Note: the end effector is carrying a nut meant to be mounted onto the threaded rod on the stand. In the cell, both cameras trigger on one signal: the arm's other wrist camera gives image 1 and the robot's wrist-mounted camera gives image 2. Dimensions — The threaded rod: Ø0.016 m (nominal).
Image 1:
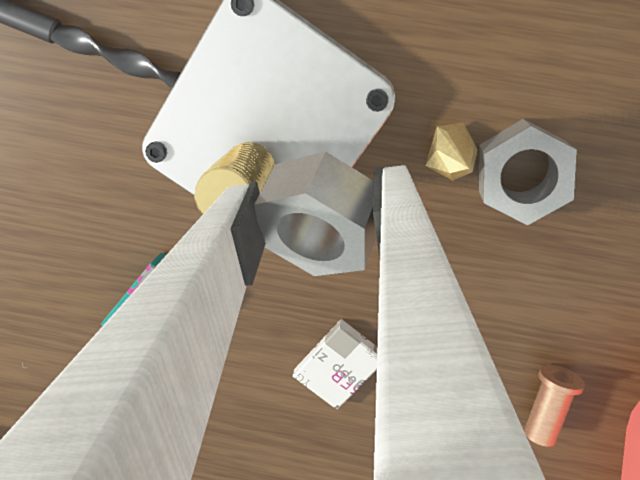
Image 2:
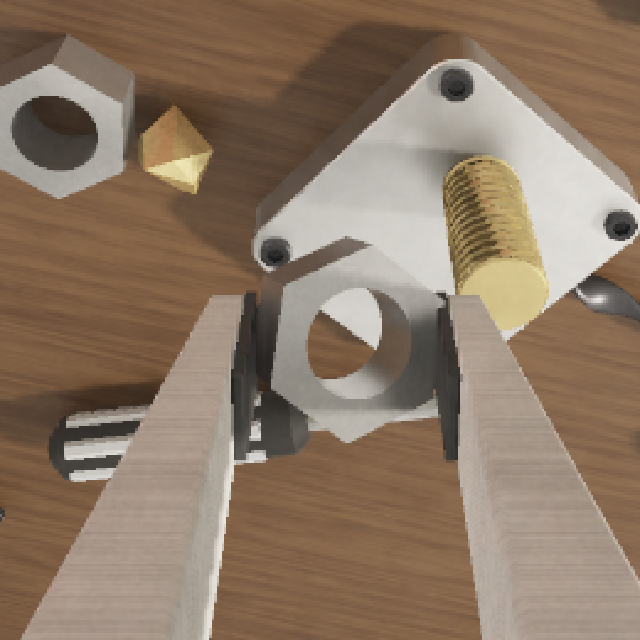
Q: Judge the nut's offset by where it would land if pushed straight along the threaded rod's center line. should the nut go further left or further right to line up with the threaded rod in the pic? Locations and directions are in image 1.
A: further left
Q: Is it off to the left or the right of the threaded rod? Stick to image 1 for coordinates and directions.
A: right
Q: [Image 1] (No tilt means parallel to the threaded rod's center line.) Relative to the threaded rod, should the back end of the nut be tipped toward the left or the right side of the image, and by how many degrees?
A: Toward the right side, 13 degrees
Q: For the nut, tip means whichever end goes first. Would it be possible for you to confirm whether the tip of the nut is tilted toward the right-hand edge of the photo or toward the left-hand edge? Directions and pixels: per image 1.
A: It is tilted toward the right-hand edge.
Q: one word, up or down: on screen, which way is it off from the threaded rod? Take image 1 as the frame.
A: up
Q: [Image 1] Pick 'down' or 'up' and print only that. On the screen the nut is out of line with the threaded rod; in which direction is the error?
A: up
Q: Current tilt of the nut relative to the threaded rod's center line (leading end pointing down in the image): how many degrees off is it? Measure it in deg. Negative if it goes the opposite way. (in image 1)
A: -30
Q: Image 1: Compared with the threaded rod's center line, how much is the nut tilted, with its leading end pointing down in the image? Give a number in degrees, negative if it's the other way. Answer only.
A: -30
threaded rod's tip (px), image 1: (223, 196)
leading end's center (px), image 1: (328, 195)
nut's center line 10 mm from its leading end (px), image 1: (315, 226)
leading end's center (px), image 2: (333, 327)
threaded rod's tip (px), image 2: (503, 296)
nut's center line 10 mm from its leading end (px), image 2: (352, 339)
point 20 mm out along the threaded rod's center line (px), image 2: (520, 378)
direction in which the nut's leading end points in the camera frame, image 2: [-0.30, 0.03, 0.95]
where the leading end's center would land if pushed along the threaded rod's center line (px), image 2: (333, 293)
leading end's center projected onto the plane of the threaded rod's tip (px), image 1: (332, 186)
